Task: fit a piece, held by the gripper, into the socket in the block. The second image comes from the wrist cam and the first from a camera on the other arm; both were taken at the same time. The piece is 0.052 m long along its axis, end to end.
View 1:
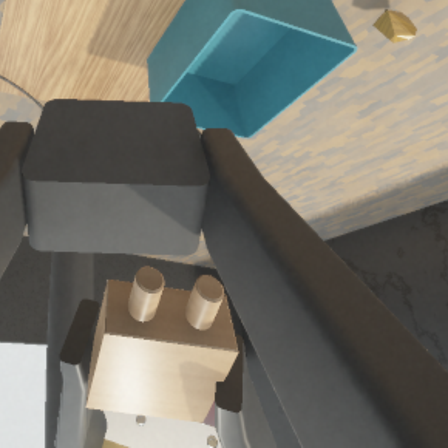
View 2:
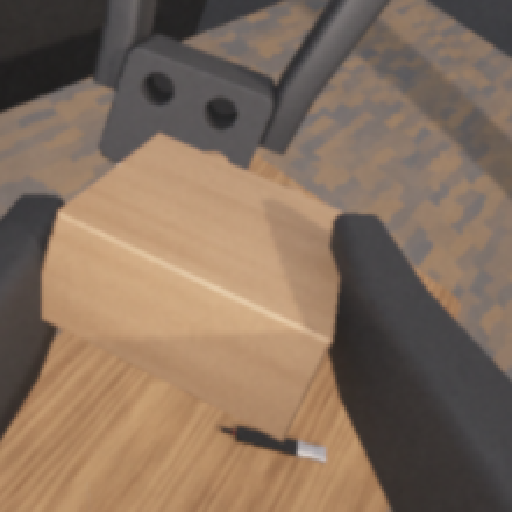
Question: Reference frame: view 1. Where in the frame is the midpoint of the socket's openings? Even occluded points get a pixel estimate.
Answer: (110, 224)
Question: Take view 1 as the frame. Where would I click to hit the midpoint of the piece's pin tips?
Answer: (180, 282)
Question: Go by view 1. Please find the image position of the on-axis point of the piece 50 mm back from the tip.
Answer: (145, 382)
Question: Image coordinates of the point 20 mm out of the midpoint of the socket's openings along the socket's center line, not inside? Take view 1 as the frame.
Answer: (109, 279)
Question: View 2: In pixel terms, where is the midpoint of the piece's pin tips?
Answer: (249, 184)
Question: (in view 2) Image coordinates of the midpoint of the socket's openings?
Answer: (188, 102)
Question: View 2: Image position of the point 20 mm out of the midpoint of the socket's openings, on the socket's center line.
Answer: (172, 128)
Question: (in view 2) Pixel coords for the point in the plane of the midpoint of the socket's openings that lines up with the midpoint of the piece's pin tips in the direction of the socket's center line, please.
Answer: (257, 142)
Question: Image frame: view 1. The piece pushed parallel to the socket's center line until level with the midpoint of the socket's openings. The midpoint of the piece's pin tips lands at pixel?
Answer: (190, 215)
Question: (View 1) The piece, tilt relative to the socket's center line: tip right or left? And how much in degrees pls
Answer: Right, 8°
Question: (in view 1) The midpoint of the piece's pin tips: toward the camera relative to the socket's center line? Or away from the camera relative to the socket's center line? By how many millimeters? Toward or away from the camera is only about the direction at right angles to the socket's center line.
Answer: Away, 5.8 mm
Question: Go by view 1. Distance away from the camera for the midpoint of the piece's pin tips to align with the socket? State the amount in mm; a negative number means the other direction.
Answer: -5.8
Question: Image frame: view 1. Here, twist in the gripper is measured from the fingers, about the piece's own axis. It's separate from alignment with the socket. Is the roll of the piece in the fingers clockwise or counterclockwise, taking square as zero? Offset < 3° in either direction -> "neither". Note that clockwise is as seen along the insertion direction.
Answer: Clockwise
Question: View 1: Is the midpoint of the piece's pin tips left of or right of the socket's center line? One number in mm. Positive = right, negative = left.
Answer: 18.9
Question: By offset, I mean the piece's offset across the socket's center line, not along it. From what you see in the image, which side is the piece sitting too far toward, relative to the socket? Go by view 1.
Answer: The right
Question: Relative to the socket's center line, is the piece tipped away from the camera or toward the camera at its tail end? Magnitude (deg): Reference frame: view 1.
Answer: Toward, 2°
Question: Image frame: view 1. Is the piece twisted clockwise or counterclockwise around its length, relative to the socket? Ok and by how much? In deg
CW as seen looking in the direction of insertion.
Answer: Counterclockwise, 1°
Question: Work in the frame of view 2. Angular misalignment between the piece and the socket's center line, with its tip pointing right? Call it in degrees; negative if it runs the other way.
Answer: 8
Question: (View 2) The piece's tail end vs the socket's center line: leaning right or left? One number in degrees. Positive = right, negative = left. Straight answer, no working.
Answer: -8
